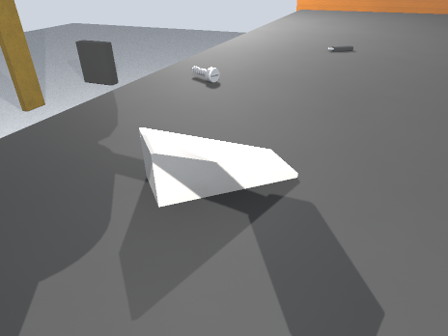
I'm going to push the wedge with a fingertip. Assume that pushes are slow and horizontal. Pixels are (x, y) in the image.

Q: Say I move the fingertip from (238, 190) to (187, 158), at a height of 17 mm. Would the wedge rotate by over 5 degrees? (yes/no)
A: yes
